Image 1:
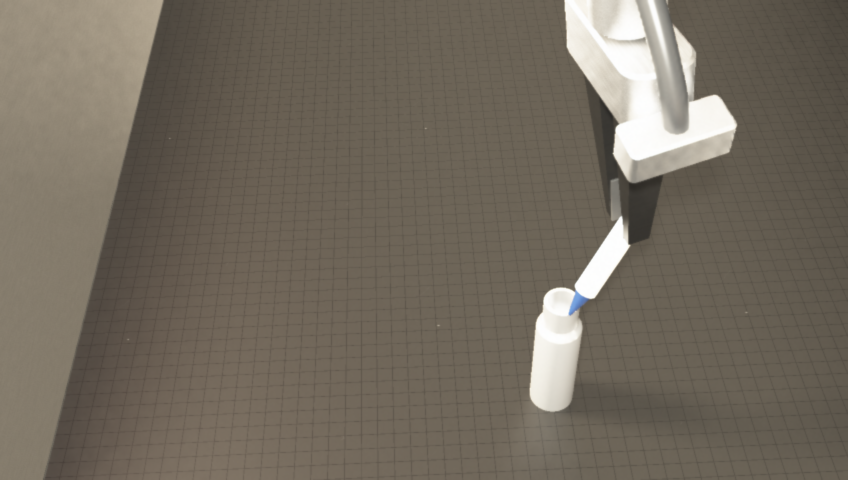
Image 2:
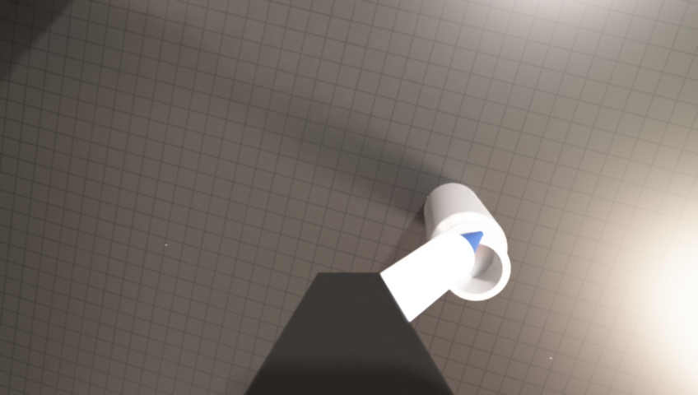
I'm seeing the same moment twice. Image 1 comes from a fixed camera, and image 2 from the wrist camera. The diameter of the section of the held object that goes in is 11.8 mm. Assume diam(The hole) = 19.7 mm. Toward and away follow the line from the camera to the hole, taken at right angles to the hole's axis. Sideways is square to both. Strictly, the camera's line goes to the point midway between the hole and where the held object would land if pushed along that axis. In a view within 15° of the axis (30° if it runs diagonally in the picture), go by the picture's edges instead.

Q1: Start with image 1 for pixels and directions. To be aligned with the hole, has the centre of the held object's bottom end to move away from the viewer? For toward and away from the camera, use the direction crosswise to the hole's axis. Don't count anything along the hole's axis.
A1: Yes
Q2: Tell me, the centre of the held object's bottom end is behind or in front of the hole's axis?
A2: In front
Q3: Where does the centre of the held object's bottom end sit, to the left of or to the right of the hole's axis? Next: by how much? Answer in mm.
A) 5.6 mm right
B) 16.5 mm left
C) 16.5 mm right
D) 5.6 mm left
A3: A
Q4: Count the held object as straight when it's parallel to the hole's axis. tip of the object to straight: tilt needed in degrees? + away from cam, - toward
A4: +24°
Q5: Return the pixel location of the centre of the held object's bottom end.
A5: [569, 314]
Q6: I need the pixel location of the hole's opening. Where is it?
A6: [562, 301]
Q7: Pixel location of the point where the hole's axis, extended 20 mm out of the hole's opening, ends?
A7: [564, 281]
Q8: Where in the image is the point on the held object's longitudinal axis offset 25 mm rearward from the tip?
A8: [588, 285]
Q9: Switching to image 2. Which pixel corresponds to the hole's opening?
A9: [475, 269]
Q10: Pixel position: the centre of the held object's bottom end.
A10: [480, 233]
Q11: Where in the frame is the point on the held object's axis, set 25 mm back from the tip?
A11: [445, 259]
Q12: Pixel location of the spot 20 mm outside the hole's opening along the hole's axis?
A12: [483, 289]
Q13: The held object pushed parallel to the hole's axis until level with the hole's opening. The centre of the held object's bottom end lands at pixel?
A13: [480, 232]
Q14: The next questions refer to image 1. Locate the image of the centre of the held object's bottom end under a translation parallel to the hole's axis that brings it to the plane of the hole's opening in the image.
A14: [568, 316]
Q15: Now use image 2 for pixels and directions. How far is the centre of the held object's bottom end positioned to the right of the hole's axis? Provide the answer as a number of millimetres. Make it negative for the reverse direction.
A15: 7.0
